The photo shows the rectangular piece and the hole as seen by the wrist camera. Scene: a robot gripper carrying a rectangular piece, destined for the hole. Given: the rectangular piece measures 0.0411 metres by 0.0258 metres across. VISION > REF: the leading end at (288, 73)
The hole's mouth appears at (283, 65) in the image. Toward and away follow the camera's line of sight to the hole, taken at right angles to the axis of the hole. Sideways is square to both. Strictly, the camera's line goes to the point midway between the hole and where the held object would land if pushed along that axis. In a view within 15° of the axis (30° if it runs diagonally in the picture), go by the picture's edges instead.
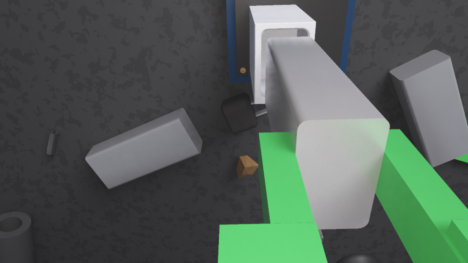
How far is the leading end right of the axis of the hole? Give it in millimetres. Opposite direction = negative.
1

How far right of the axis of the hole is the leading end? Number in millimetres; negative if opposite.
1

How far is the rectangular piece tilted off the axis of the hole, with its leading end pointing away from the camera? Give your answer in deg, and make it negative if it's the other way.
0

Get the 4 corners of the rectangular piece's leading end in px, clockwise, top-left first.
(266, 37), (314, 36), (308, 105), (265, 107)

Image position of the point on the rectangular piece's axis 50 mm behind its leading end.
(304, 110)

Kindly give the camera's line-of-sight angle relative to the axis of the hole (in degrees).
19 deg

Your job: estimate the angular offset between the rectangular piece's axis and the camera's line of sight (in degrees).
21 deg

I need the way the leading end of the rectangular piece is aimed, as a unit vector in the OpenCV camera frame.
[0.00, -0.48, 0.88]

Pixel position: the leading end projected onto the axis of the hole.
(287, 73)

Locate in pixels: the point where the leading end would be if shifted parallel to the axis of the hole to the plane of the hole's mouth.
(284, 65)

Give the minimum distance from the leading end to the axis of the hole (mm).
1 mm
